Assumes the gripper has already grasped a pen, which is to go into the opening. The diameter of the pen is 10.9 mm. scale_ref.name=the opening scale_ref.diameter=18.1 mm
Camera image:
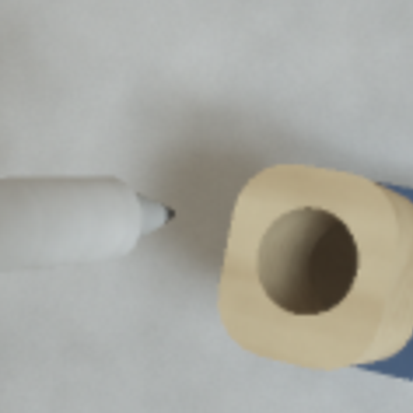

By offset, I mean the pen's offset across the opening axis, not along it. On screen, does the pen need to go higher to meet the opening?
No
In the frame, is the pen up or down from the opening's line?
It's up from the line in the frame.
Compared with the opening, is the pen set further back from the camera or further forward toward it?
Further back
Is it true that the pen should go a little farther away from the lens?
No
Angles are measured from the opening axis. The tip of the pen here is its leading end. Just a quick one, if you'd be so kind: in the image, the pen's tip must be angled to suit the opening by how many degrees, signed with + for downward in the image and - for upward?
+8°
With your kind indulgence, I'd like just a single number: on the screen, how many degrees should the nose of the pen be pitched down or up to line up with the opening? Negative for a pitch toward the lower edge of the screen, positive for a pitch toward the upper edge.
-8°
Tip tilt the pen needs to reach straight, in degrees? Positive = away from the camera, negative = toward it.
+7°
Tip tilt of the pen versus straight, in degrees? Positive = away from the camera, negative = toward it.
-7°
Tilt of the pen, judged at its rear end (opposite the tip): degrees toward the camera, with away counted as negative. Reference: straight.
-7°
